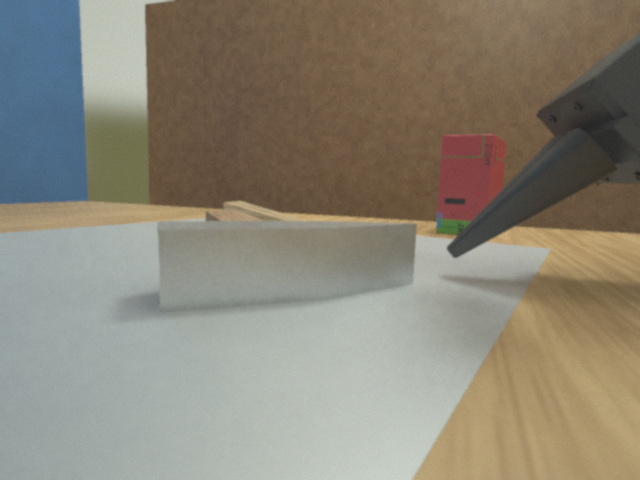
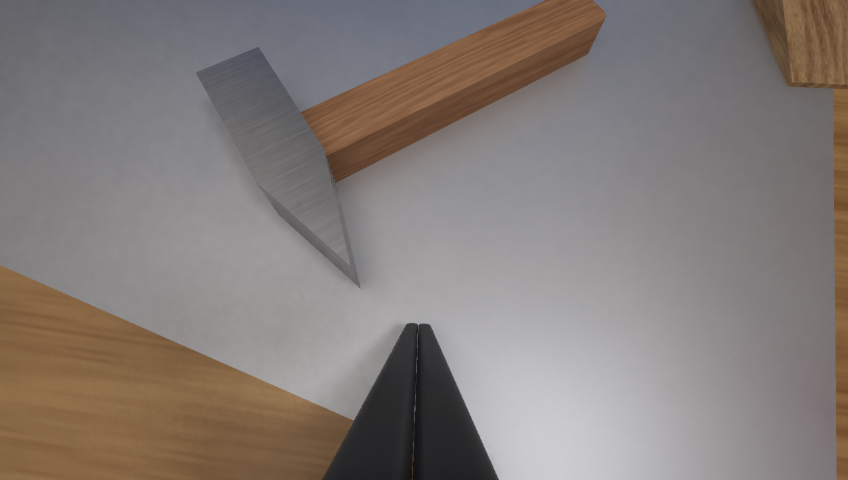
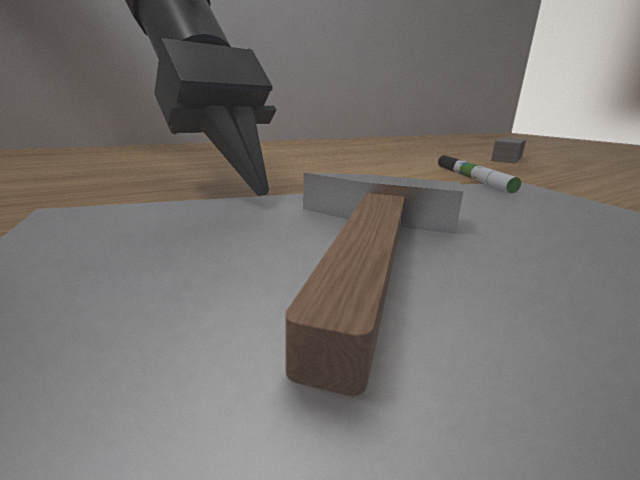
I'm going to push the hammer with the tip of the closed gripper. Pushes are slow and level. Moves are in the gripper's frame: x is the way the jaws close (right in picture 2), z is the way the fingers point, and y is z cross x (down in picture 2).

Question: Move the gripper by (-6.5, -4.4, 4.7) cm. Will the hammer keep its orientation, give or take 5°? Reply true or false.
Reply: false

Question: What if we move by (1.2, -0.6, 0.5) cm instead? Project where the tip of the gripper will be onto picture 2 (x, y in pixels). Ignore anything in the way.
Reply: (450, 308)

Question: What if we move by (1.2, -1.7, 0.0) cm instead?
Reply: (455, 290)
